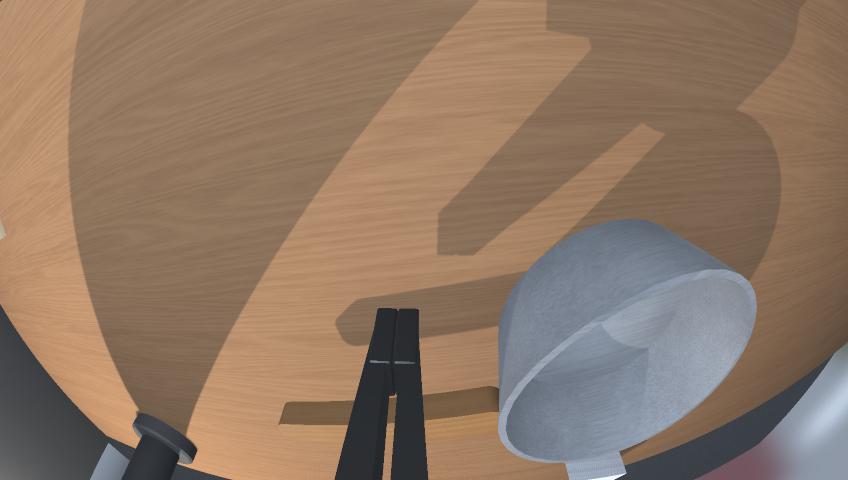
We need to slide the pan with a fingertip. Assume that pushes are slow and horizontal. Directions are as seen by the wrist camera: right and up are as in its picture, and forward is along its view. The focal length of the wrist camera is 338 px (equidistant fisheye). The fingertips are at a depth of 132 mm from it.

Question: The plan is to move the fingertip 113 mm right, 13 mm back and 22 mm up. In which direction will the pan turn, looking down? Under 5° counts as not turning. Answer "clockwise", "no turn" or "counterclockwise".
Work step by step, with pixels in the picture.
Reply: The push goes from (398, 326) to (664, 270).
In the picture, it goes mostly right.
The center of mass is at (603, 344). Projected to the push's height, it's at (610, 357).
The push's line passes above the center of mass.
Pushing right, above the center of mass, turns it clockwise.
Answer: clockwise

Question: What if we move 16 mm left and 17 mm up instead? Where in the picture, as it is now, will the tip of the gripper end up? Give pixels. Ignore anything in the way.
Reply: (357, 283)

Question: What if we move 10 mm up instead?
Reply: (398, 301)
